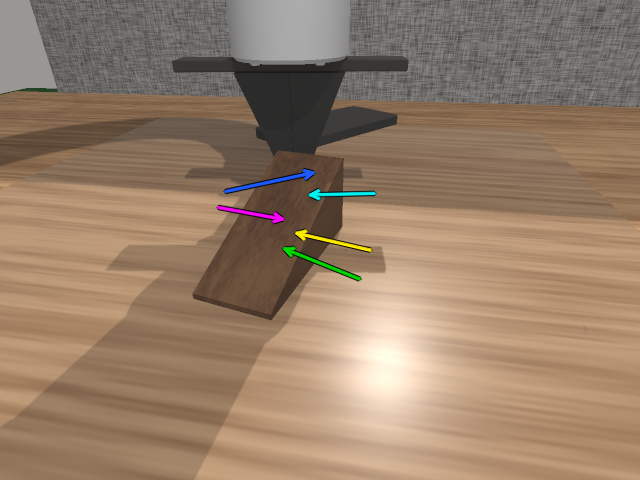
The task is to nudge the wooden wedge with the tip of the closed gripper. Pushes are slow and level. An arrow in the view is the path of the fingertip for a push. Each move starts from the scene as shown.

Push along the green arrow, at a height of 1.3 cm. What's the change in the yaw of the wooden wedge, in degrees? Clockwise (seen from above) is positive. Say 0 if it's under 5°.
16

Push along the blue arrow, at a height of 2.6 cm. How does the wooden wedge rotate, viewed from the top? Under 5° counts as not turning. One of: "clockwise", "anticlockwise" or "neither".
clockwise
